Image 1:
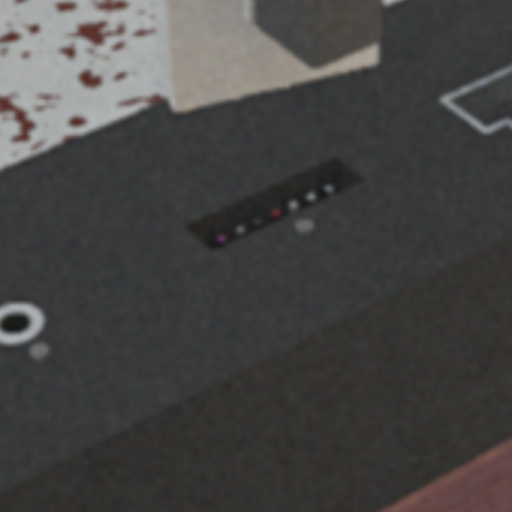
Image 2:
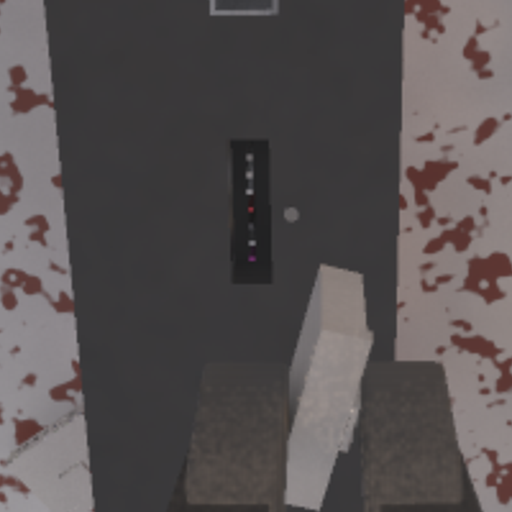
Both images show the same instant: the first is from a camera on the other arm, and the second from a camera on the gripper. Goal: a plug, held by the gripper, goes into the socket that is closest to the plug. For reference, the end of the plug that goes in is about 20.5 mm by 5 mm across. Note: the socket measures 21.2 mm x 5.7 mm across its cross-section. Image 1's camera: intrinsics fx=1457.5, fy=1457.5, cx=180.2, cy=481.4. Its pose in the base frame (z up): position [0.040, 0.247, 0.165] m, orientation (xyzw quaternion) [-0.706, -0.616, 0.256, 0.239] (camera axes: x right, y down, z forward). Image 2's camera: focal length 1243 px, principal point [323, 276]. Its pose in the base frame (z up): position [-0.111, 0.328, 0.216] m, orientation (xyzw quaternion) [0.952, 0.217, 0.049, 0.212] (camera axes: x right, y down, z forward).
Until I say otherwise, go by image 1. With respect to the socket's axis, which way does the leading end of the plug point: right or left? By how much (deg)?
0 degrees
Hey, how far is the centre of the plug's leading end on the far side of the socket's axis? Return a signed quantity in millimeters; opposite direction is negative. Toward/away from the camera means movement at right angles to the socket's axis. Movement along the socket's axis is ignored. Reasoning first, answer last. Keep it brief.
Image 1: leading end at [268, 75], socket at [275, 202]
Image 2: leading end at [319, 343], socket at [250, 213]
Let g be the gap along the axis, d the offset away from image 1's camera, and s the offset to the right in image 1
s ≈ -0.4 mm
In image 1 it looks 12.1 mm out along the axis: 0.78 g + 0.62 d = 12.1
In image 2 it looks 10.3 mm across the axis (right is positive): -0.91 d + 0.42 s = 10.3
Solving: g = 24.7 mm, d = -11.5 mm
So: -11.5
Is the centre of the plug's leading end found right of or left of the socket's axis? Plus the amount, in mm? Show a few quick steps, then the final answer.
Leading end at [268, 75], socket at [275, 202]
Gap along the axis ≈ 24.5 mm
Pushed straight in, it lands at [273, 269]
Its miss has a component of 3.8 px left
Scale that way ≈ 8.96 px/mm
Offset = 3.8 / 8.96 = 0.4 mm
So: 0.4 mm left
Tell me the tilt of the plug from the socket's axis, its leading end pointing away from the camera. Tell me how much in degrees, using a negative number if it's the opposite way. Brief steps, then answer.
If it were straight, the plug would be seen about 56° from end-on
It's seen about 56° from end-on
Its rear end leans 56 - 56 = 0°
So: 0
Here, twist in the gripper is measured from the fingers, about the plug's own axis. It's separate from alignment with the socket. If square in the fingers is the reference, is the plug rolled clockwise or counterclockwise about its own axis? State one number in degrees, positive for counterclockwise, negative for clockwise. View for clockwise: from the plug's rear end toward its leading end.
-15
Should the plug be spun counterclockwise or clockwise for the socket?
Counterclockwise
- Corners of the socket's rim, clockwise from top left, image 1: [184, 225], [336, 156], [365, 180], [211, 251]
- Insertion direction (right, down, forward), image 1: [0.07, 0.65, 0.75]
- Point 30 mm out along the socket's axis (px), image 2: [236, 313]
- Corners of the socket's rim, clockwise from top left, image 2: [226, 139], [269, 139], [272, 283], [231, 284]
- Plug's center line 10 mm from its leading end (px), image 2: [319, 385]
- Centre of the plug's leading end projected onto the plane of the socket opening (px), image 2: [319, 258]
